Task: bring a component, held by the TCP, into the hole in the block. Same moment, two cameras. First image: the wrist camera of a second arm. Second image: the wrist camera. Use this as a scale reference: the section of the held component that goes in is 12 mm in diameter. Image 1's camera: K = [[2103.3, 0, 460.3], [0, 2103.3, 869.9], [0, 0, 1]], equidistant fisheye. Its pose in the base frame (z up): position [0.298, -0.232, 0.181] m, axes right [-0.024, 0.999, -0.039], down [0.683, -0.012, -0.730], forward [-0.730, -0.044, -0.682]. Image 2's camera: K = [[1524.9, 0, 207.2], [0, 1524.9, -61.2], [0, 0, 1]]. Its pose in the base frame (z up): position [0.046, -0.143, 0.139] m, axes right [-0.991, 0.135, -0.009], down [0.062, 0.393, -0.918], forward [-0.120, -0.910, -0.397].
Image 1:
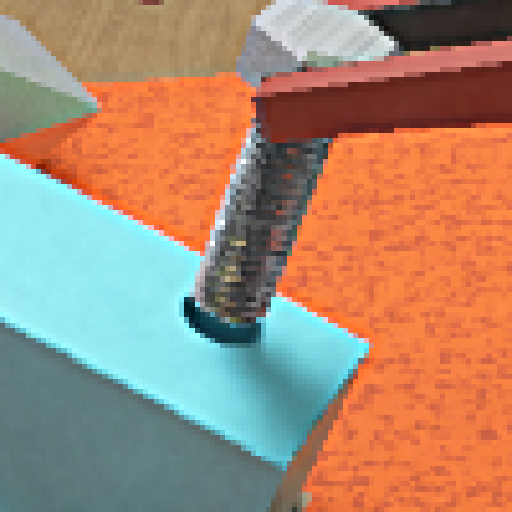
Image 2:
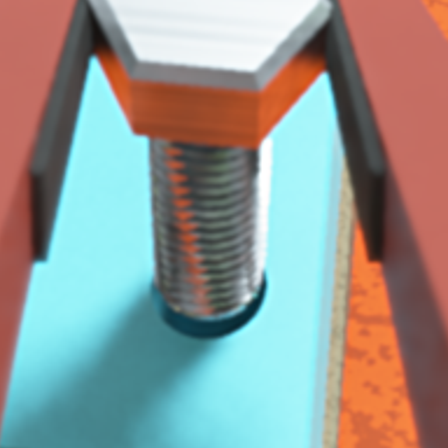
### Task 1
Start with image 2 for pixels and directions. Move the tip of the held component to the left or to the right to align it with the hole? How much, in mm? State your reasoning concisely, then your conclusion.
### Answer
Tip at (207, 272), hole at (209, 285)
Gap along the axis ≈ 2.8 mm
Pushed straight in, it lands at (209, 285)
Its miss has a component of 0.5 px to the right
Scale that way ≈ 9.23 px/mm
Offset = 0.5 / 9.23 = 0.1 mm
=> left, 0.1 mm
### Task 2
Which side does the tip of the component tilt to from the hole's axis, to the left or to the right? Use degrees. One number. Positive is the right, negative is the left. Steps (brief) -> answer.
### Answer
Tip at (207, 272)
30 mm back along its center line: (208, 102)
If it were straight, that would be at (186, 113)
The difference has a component of 23.3 px to the right
At about 10.81 px/mm, that's 23.3 / 10.81 = 2.2 mm
Its back end leans asin(2.2 / 30) = 4° that way, so its tip points to the left
=> -4
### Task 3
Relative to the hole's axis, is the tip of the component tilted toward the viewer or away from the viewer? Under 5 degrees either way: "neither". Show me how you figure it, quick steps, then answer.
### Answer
If it were straight, the component would be seen about 29° from end-on
It's seen about 31° from end-on
Its back end leans 31 - 29 = 2° away from the viewer, so its tip points toward the viewer
=> neither
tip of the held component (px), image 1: (229, 302)
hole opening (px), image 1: (223, 317)
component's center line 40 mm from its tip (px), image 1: (318, 66)
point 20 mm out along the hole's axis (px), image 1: (268, 210)
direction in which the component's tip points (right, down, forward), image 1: [-0.36, 0.64, 0.68]
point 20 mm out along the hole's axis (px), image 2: (195, 187)
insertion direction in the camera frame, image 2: [0.07, 0.65, 0.75]
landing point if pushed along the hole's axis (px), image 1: (223, 317)
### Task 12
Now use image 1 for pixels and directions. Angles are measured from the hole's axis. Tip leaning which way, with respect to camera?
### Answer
Toward the camera.
